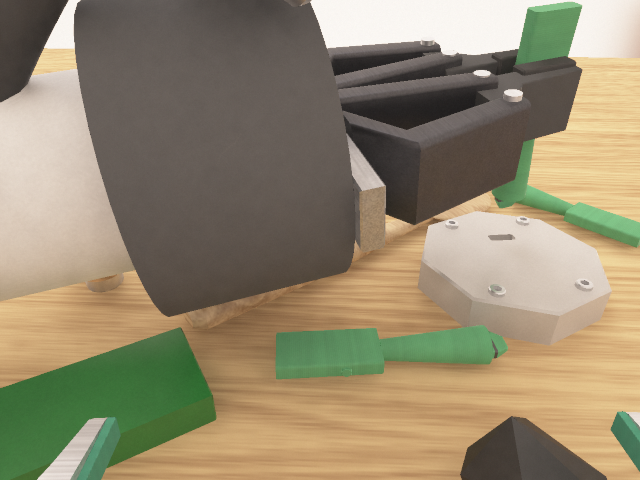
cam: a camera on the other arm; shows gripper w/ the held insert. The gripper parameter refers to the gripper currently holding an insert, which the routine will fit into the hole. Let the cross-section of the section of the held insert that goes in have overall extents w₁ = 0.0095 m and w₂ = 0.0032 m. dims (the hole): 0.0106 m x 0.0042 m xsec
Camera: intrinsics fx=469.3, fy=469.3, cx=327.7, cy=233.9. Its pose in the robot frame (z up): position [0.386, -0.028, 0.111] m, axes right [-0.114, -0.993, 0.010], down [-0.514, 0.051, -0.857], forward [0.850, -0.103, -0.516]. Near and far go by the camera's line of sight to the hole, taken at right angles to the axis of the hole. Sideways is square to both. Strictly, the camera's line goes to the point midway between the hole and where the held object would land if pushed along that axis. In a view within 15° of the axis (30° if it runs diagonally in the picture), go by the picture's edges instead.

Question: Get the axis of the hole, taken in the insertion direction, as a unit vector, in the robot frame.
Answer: [0.00, 0.00, -1.00]
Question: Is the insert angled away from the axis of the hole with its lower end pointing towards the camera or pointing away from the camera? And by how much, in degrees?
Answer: 9.7 degrees away
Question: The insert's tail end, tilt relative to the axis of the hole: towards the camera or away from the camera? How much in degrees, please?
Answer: 9.7 degrees towards
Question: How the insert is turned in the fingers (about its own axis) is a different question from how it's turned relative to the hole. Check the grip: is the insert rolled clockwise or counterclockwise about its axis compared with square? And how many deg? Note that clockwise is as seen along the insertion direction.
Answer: 0.0 degrees
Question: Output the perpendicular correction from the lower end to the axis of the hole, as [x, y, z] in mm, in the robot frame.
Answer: [-0.1, -1.6, 0.0]
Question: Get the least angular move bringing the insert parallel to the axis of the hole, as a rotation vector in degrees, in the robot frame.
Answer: [4, 9, 0]
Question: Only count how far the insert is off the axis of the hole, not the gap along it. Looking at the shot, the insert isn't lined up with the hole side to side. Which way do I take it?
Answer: Right
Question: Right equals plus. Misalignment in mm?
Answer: -1.5 mm
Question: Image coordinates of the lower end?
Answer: (505, 206)
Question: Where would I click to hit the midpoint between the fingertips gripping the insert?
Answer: (549, 87)
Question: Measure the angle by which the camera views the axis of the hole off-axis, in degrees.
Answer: 60.9
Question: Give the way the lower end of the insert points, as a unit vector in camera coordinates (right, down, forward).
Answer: [0.04, 0.76, 0.65]
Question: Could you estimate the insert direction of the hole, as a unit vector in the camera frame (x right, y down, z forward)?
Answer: [-0.01, 0.86, 0.52]
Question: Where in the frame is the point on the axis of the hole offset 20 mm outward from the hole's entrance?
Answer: (512, 192)
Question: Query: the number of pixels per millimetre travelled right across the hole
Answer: 2.7
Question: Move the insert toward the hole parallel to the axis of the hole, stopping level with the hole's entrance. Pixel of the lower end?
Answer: (497, 237)
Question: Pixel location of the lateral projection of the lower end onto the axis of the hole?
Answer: (509, 206)
